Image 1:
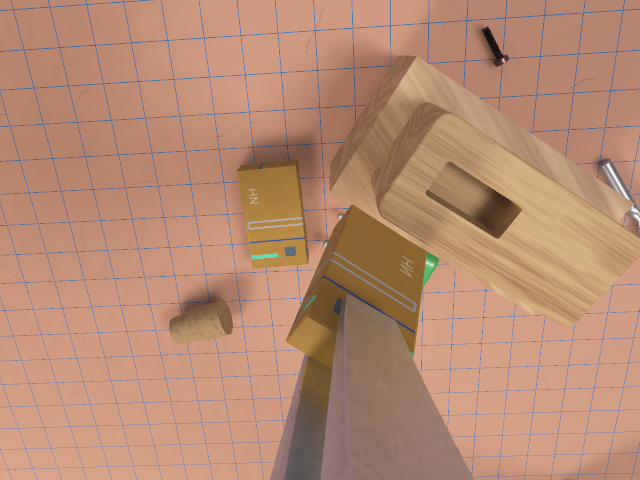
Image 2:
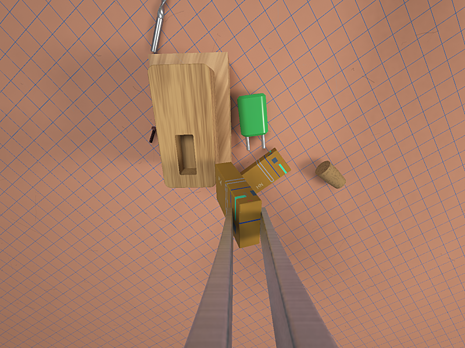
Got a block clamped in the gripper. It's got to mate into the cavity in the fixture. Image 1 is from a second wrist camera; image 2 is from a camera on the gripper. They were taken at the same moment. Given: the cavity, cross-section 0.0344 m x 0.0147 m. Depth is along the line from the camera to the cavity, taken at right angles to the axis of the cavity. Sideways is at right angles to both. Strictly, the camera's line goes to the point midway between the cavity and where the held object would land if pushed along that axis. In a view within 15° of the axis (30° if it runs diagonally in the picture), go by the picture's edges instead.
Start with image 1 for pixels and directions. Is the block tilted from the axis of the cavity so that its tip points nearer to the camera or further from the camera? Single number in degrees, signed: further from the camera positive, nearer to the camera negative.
-4
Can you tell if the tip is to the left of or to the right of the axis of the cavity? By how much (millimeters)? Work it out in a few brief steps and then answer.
Tip at (379, 240), cavity at (474, 201)
Gap along the axis ≈ 3.4 mm
Pushed straight in, it lands at (379, 236)
Its miss has a component of 100.1 px to the left
Scale that way ≈ 2.72 px/mm
Offset = 100.1 / 2.72 = 36.8 mm
So: Left, 36.8 mm
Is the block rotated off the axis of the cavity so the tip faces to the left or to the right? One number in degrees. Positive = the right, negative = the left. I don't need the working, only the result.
18
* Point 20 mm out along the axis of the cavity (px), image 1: (490, 218)
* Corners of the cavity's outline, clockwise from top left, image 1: (448, 160), (523, 208), (498, 240), (424, 194)
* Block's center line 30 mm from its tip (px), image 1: (366, 290)
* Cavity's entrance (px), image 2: (186, 155)
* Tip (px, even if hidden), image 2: (223, 180)
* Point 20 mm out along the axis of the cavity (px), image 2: (180, 163)
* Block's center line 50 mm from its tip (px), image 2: (244, 215)
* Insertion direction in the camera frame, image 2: [0.01, -0.37, 0.93]
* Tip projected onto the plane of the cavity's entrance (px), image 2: (223, 179)
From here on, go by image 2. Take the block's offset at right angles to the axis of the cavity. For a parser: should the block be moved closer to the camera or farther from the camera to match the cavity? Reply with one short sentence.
It should be moved closer to the camera.
